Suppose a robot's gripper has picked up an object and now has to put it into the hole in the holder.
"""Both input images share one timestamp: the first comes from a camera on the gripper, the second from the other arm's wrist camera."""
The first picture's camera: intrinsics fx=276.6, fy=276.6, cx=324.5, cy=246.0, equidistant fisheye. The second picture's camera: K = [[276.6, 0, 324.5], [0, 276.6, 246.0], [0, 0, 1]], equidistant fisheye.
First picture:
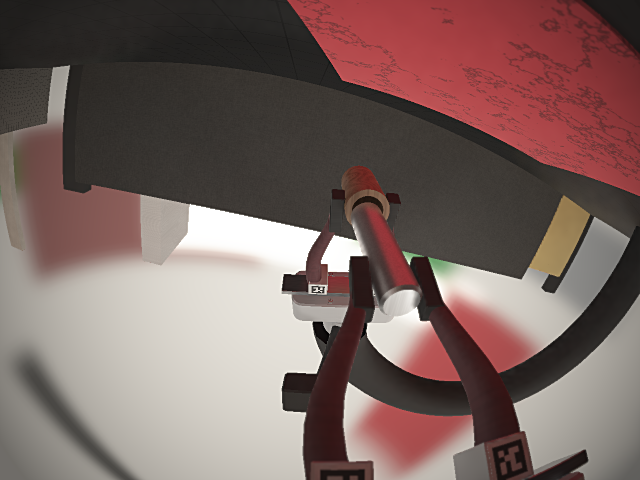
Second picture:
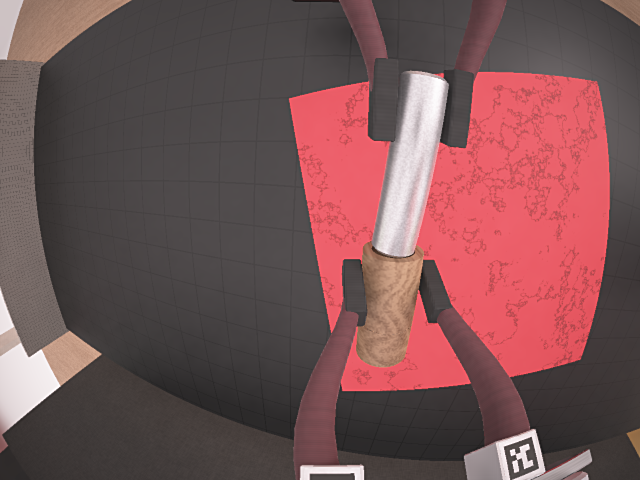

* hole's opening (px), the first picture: (367, 210)
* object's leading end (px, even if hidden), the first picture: (365, 215)
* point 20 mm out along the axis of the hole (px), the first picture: (371, 224)
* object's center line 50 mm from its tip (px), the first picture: (386, 265)
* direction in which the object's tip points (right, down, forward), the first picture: [-0.09, -0.59, 0.80]
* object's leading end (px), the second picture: (392, 248)
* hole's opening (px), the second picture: (393, 249)
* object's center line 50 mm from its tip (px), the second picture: (415, 138)
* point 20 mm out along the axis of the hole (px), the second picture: (396, 207)
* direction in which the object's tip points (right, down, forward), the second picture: [-0.11, 0.89, 0.45]
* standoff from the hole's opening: 1.4 mm
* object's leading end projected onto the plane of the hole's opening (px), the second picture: (392, 251)
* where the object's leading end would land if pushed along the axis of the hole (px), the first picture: (365, 214)

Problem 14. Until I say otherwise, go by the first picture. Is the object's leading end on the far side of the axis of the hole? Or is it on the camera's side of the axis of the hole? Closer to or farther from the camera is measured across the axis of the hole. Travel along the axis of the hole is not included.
far side

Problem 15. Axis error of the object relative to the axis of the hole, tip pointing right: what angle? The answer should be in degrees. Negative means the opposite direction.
-4.1

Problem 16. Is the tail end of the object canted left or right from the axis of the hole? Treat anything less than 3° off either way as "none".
right

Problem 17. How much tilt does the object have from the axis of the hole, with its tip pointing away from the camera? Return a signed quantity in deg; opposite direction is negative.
-7.3

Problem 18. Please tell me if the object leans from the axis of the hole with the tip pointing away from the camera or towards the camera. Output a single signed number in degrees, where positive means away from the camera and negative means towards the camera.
-7.3

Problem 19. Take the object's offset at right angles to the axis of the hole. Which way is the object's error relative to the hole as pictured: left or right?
Left
